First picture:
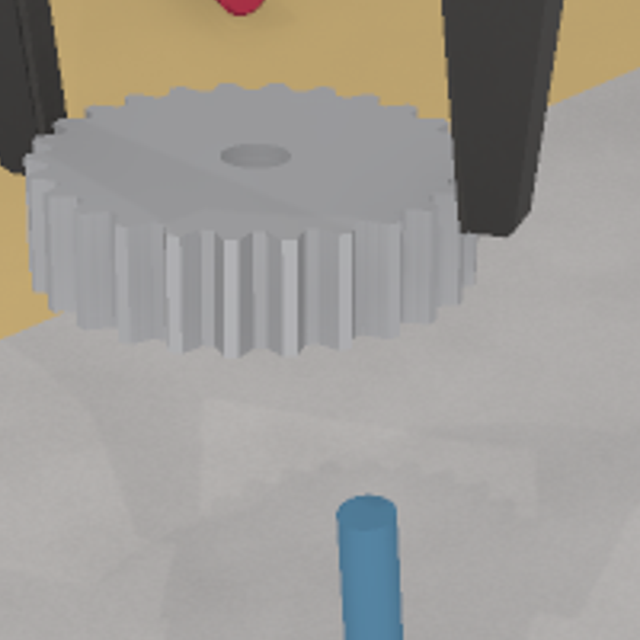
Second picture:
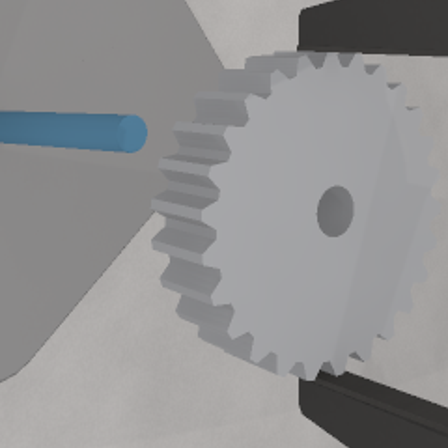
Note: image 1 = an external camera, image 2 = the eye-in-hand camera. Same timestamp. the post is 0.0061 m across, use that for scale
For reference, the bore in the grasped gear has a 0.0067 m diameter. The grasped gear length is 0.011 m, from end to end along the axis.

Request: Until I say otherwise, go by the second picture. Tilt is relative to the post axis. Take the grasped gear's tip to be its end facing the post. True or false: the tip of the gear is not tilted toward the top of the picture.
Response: False
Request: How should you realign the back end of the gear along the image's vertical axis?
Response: Tilt it up
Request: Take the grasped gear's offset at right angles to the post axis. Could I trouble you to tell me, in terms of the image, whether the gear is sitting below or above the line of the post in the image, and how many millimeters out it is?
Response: Below, 8.1 mm
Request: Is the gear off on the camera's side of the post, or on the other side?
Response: the other side
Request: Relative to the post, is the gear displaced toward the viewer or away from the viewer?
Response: Away from the viewer
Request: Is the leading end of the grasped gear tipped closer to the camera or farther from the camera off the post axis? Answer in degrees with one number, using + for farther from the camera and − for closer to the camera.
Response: +9
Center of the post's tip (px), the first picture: [366, 512]
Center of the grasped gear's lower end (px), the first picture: [256, 266]
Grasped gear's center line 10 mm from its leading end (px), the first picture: [256, 169]
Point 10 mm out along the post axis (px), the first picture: [362, 432]
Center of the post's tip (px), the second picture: [132, 133]
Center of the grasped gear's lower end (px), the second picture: [281, 201]
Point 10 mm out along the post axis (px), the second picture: [173, 136]
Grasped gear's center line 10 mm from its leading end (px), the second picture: [328, 210]
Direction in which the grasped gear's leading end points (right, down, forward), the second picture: [-0.65, 0.05, 0.76]
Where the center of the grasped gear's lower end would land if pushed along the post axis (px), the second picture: [147, 186]
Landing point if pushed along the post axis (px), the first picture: [275, 511]
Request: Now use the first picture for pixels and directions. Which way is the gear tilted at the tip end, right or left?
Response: Left
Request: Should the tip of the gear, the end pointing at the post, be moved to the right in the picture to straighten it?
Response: Yes
